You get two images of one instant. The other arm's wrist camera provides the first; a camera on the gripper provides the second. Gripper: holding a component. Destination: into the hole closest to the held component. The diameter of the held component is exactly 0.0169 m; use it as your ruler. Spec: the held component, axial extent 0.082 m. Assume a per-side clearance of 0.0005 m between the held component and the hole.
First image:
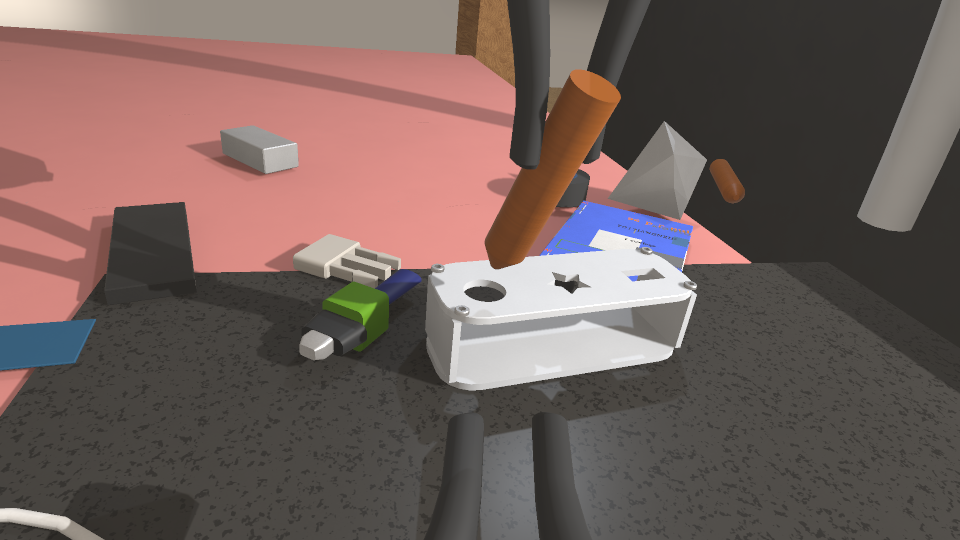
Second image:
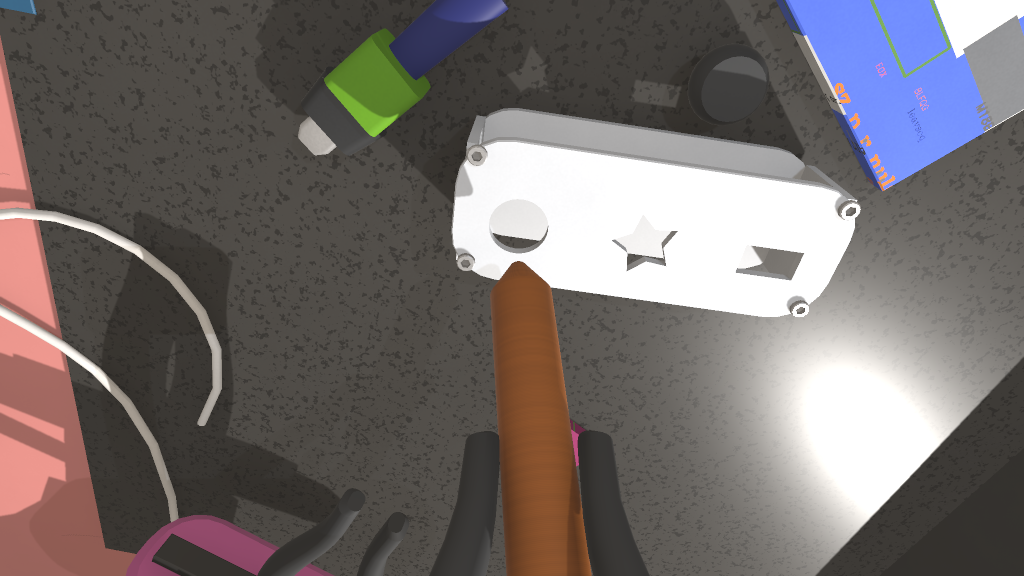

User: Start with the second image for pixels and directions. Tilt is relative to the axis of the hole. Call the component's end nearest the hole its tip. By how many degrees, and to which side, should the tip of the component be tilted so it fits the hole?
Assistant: 7° to the right
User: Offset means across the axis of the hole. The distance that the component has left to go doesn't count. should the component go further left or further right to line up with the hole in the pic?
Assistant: further left
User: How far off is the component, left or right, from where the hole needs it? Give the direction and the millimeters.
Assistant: 1 mm right
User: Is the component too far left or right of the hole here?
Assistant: right
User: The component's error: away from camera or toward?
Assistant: Away from the camera.
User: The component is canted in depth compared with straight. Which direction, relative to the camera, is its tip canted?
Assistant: Toward the camera
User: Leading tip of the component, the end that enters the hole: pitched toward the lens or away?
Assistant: Toward the lens
